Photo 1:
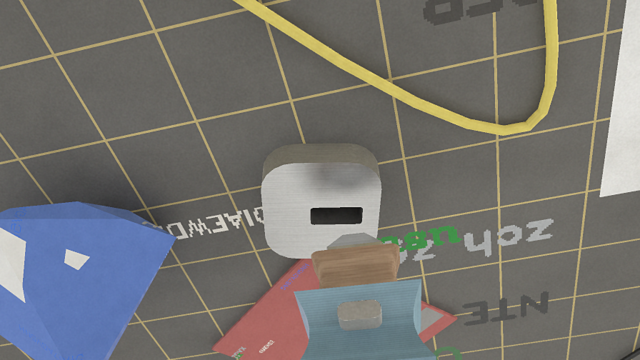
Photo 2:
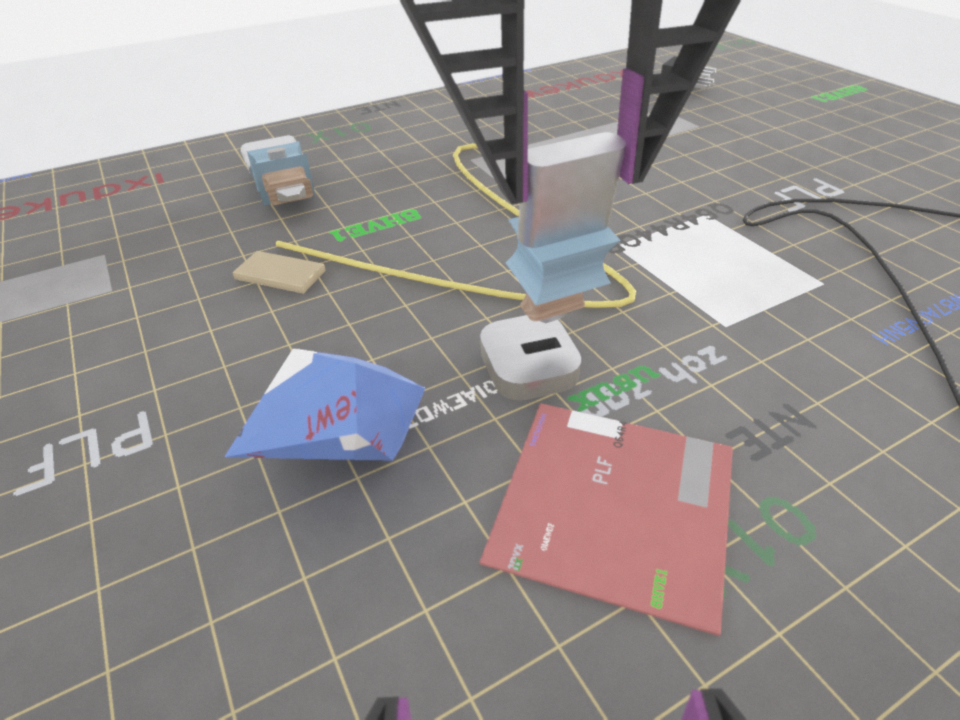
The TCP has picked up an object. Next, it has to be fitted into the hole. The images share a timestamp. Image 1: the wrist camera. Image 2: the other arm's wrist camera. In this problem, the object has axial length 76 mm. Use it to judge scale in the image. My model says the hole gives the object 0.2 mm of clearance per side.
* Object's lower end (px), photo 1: (353, 236)
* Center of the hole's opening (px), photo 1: (336, 216)
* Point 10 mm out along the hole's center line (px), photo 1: (338, 239)
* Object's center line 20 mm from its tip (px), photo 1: (359, 296)
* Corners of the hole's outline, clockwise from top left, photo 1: (310, 207), (363, 206), (361, 223), (310, 224)
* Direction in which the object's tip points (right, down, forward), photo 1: [-0.03, -0.73, 0.69]
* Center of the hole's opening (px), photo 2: (541, 345)
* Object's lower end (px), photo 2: (550, 319)
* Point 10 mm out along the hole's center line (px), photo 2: (542, 326)
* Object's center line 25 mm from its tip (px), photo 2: (557, 271)
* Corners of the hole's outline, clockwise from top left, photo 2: (519, 344), (556, 336), (562, 347), (525, 355)
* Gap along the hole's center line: 11 mm
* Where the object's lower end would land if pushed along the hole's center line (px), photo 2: (549, 340)
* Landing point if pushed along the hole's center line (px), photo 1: (351, 210)
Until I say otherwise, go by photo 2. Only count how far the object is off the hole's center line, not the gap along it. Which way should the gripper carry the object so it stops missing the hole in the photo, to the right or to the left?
It should carry it to the left.
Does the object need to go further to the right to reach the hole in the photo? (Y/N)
N
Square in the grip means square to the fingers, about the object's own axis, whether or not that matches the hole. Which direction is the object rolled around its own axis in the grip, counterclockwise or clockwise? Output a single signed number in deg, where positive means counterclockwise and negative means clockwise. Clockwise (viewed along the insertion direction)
6.9
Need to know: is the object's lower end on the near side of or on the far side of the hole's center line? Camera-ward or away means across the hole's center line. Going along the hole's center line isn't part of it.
Far side
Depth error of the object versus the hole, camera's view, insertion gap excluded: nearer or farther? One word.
farther
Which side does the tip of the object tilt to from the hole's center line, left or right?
Left
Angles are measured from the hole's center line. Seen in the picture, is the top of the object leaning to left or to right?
right
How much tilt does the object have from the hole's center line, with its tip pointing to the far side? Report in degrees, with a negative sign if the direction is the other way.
6.1
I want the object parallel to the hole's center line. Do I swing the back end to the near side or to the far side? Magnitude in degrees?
6.1° to the far side
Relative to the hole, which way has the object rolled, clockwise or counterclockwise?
Counterclockwise
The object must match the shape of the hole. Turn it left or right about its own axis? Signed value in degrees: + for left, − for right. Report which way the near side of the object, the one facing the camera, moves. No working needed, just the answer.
7.6
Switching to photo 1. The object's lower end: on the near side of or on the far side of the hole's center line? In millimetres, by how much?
2 mm to the near side
